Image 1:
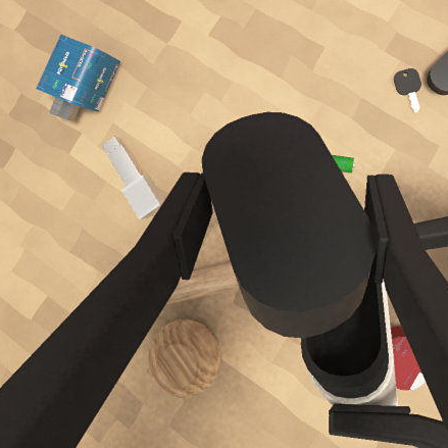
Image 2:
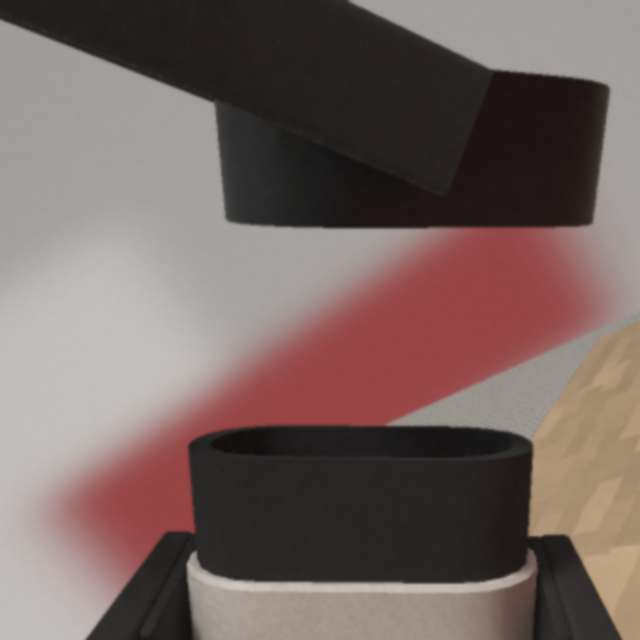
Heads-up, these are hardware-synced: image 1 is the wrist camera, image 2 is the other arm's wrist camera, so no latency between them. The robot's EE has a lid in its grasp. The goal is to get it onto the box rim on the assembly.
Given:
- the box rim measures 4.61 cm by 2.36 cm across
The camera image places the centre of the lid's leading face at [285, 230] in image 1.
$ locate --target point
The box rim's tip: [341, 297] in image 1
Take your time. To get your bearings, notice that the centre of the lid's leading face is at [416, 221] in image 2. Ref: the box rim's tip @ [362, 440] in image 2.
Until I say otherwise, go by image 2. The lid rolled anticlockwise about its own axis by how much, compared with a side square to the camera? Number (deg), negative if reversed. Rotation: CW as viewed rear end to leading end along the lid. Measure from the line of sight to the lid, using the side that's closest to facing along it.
24
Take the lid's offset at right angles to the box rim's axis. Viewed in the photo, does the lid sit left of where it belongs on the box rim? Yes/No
No
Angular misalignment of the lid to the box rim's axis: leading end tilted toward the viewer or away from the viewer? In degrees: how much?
10 degrees away
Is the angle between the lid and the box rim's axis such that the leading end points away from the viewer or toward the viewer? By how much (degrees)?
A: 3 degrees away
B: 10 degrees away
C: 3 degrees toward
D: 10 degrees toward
B
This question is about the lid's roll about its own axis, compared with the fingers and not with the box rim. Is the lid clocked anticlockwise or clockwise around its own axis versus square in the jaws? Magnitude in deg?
24 degrees anticlockwise
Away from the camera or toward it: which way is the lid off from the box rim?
away
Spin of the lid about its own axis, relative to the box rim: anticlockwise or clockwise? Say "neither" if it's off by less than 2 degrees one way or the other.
Anticlockwise
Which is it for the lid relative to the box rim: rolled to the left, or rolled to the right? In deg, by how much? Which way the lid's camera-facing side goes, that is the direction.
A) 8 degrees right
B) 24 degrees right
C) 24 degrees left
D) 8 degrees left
B
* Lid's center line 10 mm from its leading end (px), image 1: [283, 209]
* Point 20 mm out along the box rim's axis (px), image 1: [332, 269]
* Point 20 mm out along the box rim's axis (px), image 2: [361, 287]
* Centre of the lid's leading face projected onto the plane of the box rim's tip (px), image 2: [414, 427]
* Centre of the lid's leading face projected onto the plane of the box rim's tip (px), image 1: [306, 275]
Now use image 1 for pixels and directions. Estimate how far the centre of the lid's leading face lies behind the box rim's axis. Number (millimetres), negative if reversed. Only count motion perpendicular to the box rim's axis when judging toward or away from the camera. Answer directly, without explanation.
10.4
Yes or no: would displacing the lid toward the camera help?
Yes
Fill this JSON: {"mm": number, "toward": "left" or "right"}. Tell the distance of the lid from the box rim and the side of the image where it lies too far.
{"mm": 7.3, "toward": "left"}
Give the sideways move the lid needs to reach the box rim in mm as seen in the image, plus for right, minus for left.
+7.3 mm
